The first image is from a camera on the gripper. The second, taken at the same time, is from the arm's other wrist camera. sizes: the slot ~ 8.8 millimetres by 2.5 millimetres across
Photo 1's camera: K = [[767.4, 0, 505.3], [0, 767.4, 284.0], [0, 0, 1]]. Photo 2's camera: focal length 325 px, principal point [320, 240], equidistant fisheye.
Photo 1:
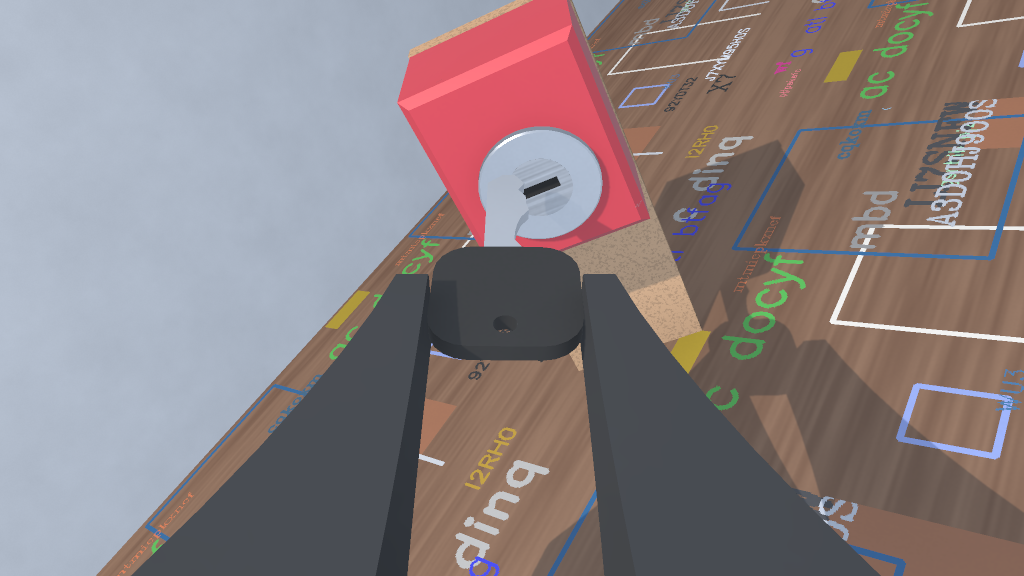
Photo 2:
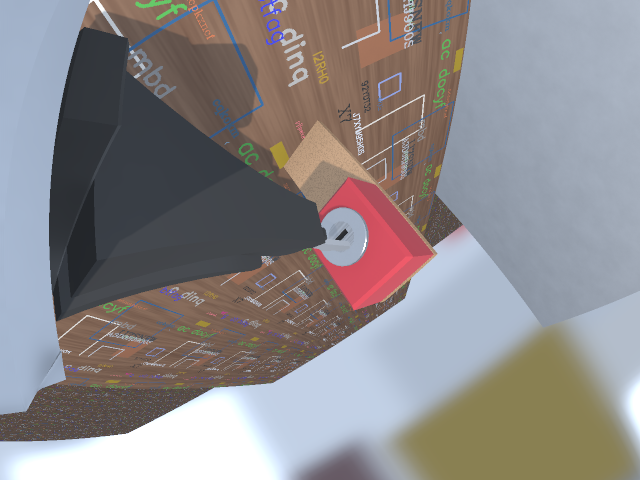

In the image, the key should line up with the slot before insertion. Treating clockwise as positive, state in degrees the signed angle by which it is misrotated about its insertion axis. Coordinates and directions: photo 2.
+25°
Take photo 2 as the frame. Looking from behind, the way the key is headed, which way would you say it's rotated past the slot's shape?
Clockwise.
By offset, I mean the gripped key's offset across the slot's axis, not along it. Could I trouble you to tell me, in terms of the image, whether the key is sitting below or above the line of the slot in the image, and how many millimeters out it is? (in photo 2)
Below, 4.6 mm
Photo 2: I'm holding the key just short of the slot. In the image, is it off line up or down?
down
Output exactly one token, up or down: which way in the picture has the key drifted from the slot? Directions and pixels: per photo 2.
down
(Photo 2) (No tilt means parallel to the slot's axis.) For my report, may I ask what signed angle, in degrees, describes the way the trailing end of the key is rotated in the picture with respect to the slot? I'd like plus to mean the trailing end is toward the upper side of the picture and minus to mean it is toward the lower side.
+4°
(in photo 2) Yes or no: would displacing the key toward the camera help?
No
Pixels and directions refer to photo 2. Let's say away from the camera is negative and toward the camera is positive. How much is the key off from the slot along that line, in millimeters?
+8.7 mm
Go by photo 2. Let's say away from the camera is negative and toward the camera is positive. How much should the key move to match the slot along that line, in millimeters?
-8.7 mm
